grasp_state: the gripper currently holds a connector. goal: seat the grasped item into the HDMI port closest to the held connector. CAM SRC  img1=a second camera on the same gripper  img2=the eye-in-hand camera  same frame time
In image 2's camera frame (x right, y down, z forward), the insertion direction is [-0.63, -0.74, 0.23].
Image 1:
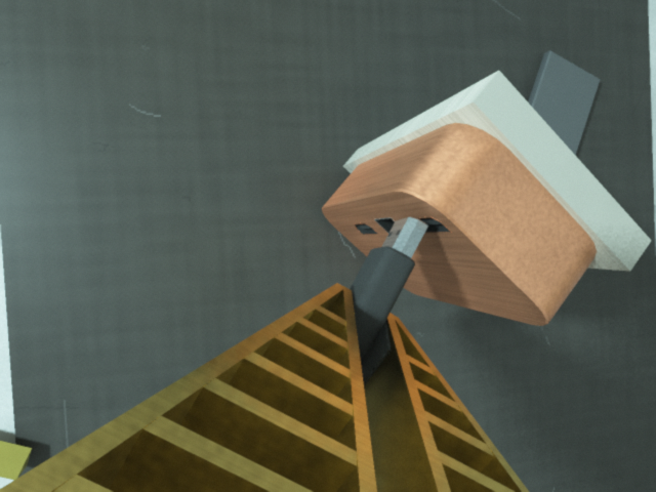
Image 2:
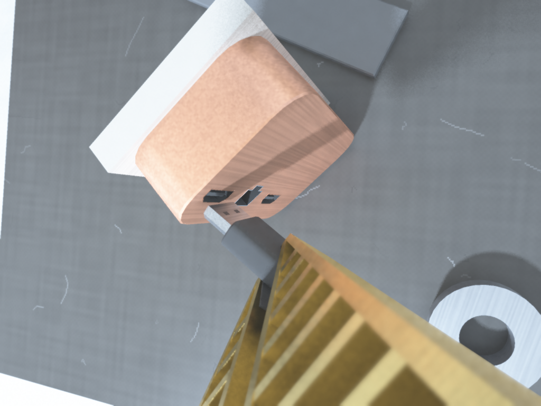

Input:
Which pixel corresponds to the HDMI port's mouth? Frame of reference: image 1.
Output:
(427, 225)

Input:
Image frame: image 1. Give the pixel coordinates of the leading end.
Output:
(410, 222)

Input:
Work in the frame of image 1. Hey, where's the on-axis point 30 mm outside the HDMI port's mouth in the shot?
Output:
(350, 322)

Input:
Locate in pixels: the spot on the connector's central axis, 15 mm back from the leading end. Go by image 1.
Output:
(381, 276)

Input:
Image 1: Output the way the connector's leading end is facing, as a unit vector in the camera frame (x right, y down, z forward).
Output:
[0.48, -0.87, 0.13]

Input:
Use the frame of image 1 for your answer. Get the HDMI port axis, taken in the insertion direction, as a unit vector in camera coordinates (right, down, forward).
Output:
[0.63, -0.76, 0.16]

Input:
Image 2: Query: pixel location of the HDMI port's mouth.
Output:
(217, 196)

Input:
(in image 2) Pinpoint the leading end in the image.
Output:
(217, 209)

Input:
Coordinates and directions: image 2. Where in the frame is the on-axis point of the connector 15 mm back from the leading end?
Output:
(255, 242)

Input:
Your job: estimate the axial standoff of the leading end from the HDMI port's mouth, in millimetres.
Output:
2

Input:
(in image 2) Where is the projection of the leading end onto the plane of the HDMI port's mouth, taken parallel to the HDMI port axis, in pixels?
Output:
(212, 204)

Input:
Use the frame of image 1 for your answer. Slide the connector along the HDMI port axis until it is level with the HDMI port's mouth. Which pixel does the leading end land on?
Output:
(415, 216)

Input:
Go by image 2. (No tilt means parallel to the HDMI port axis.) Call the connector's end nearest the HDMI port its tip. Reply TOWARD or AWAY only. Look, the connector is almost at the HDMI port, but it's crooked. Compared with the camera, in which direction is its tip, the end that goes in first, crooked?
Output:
AWAY

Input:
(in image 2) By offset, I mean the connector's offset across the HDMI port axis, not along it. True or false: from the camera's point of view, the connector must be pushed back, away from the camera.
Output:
False

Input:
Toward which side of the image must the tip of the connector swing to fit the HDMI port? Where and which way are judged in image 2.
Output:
Right

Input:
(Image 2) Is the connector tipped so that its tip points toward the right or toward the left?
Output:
Its tip points toward the left.

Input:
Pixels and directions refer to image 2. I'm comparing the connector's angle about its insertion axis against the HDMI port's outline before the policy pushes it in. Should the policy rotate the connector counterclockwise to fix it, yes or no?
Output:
No.

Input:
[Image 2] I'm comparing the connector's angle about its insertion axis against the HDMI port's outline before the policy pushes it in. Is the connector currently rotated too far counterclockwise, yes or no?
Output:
Yes.
